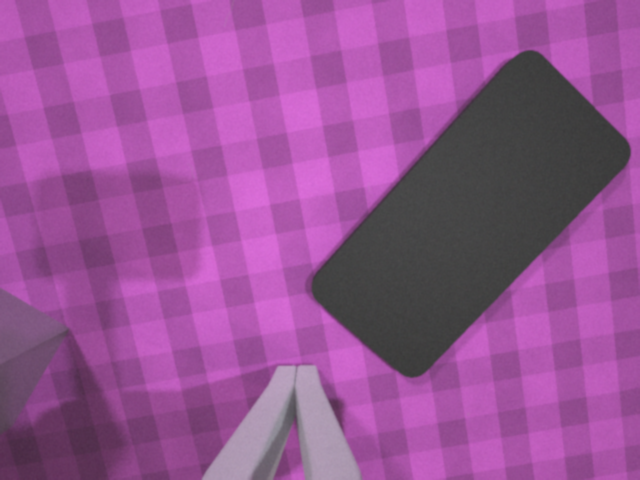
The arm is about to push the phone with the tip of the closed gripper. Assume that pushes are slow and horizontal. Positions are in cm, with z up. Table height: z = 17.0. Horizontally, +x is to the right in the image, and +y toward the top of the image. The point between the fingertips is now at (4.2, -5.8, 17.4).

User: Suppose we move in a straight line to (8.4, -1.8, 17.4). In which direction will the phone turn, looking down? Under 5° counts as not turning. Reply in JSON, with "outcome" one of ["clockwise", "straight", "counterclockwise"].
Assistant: {"outcome": "straight"}
